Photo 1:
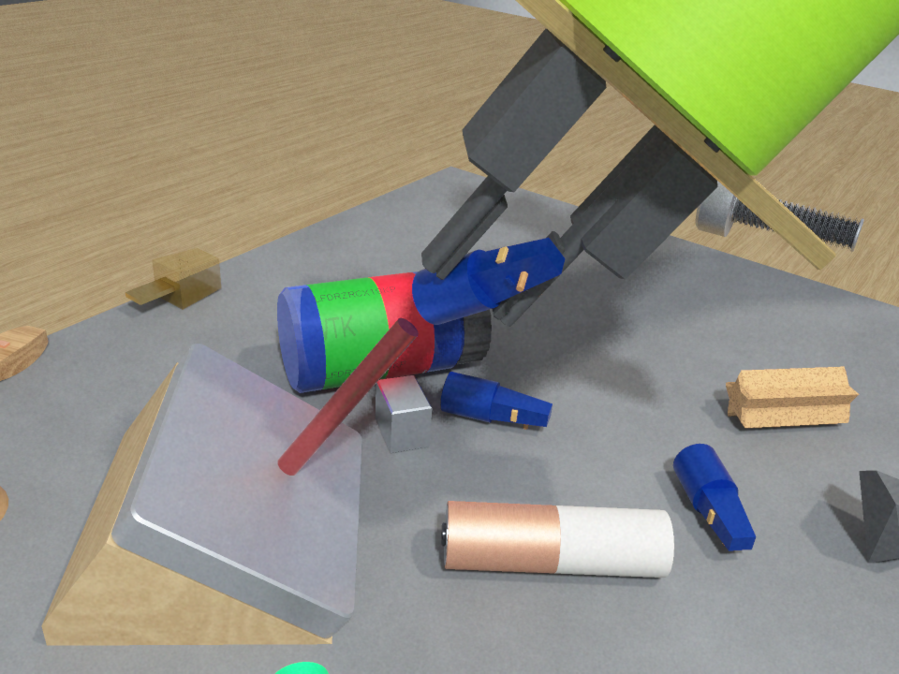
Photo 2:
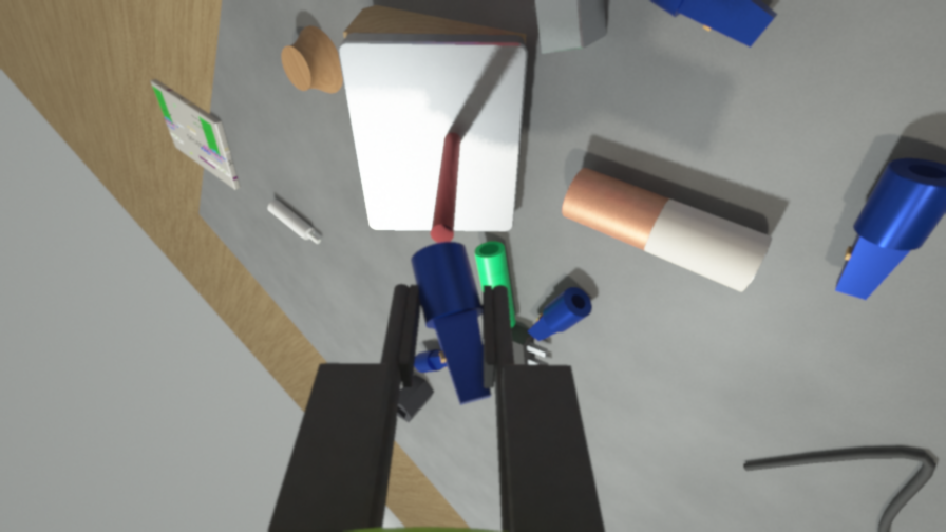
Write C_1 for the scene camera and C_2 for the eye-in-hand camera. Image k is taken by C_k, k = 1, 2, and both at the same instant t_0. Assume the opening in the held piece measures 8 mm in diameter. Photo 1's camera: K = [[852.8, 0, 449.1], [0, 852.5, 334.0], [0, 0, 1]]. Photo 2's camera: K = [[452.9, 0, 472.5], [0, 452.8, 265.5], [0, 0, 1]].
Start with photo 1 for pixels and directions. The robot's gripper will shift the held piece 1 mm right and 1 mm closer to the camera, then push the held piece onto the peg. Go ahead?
No. Swing the held piece's rear end 24.0 deg left and 20.6 deg farther from the camera, pivoting on its leading end. Then make that move, and push it straight on.
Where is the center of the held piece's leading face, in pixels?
(430, 297)
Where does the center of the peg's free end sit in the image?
(408, 327)
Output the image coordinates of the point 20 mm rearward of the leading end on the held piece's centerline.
(486, 278)
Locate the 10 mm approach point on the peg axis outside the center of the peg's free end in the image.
(429, 302)
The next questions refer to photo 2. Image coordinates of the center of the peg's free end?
(442, 234)
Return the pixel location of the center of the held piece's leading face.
(438, 253)
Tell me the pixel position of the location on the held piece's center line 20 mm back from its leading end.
(454, 319)
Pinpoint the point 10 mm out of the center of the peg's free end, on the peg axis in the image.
(439, 255)
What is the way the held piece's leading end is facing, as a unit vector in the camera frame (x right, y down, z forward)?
[-0.25, -0.90, 0.35]
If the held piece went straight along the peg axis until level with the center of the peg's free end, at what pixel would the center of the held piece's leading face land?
(440, 230)
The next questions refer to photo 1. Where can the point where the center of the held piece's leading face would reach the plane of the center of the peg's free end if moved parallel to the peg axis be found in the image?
(407, 324)
